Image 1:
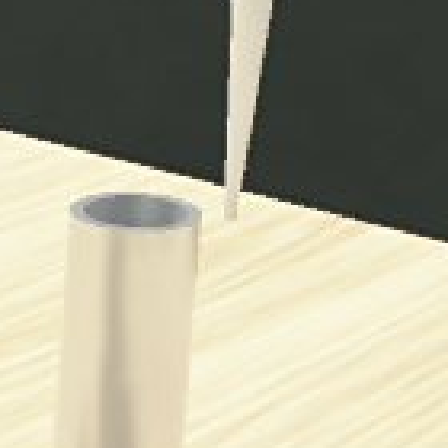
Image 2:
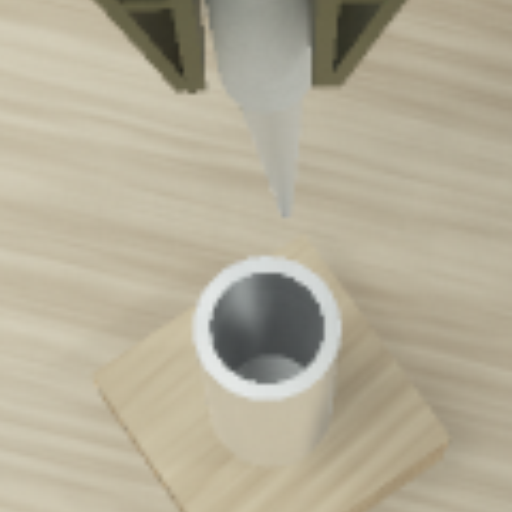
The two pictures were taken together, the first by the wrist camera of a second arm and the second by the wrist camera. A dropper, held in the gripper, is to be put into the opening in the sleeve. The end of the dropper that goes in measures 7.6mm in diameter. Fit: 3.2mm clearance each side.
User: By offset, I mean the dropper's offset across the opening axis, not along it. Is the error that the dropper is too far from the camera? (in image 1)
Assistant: No

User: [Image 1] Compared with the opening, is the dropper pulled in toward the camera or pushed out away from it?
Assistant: Pulled in
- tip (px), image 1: (229, 219)
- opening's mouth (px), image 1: (136, 211)
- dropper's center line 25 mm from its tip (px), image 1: (249, 33)
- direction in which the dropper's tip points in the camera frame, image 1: [-0.11, 0.99, 0.05]
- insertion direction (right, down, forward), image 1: [-0.08, 0.99, 0.08]
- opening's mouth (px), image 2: (267, 327)
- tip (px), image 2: (286, 212)
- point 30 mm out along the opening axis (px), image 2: (264, 264)
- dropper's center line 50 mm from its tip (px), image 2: (266, 63)
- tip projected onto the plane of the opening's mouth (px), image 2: (286, 216)
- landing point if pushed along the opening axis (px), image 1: (228, 232)
